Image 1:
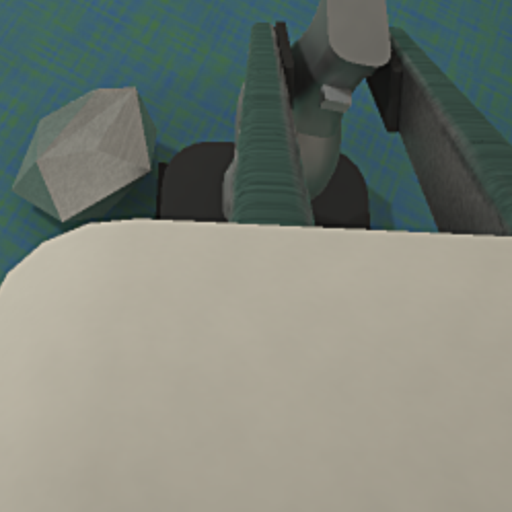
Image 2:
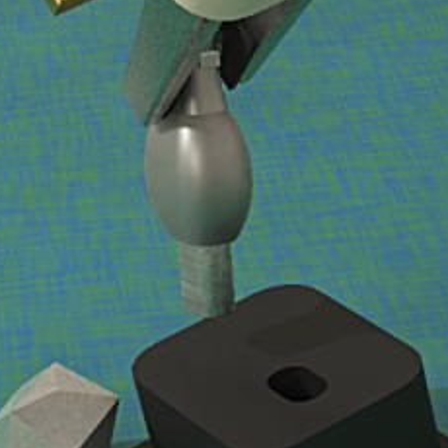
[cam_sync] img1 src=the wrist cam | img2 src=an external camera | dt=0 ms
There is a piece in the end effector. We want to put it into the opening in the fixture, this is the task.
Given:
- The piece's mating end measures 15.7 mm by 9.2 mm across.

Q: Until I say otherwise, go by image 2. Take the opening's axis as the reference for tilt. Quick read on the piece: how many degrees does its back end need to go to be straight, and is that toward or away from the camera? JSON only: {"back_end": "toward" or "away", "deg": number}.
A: {"back_end": "toward", "deg": 14}
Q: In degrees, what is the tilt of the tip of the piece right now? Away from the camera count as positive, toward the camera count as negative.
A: -14°
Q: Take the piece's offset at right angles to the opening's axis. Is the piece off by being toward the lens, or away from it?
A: Away from the lens, 20.6 mm.
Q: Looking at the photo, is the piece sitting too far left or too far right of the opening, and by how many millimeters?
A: Too far left, 15.3 mm
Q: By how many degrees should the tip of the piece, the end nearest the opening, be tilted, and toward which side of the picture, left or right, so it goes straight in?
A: 9° to the right
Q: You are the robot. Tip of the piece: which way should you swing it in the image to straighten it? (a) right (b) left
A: a
